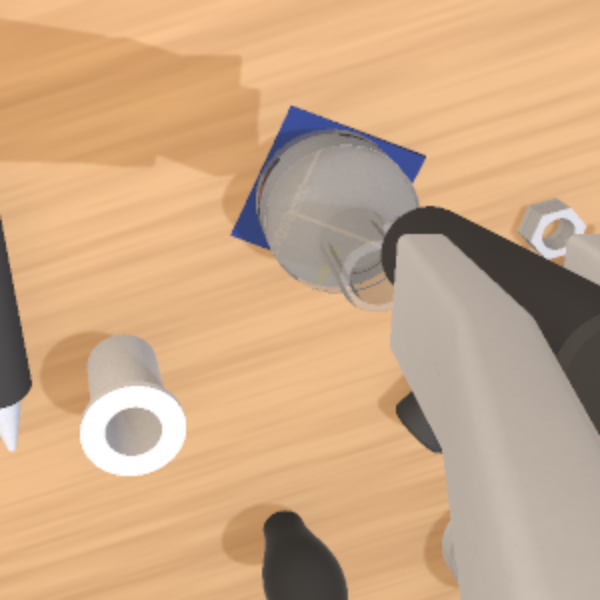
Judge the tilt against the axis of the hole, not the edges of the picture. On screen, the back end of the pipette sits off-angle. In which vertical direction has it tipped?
Up

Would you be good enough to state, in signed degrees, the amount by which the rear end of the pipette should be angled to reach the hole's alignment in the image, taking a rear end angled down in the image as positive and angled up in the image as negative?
+8.9°

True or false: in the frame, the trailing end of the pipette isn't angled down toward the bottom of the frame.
True

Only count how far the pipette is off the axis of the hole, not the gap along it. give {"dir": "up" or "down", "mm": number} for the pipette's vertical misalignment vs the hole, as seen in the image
{"dir": "up", "mm": 12}

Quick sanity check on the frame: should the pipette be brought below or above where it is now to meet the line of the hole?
Below

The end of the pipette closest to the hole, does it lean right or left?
It leans left.

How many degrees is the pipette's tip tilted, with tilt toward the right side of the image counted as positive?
-2.8°
